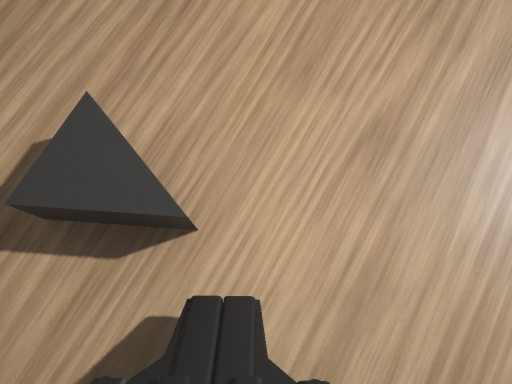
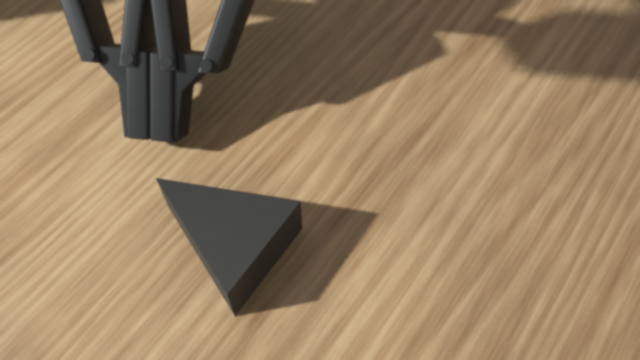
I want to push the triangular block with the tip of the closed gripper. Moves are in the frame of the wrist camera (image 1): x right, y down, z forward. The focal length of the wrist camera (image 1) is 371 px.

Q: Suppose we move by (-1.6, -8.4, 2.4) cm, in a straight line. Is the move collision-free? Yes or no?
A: No

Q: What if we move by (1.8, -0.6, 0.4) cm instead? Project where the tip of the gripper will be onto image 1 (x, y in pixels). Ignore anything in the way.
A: (284, 296)

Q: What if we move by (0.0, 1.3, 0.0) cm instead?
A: (224, 361)

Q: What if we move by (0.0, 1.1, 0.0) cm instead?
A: (224, 354)

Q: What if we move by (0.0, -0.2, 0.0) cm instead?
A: (224, 313)
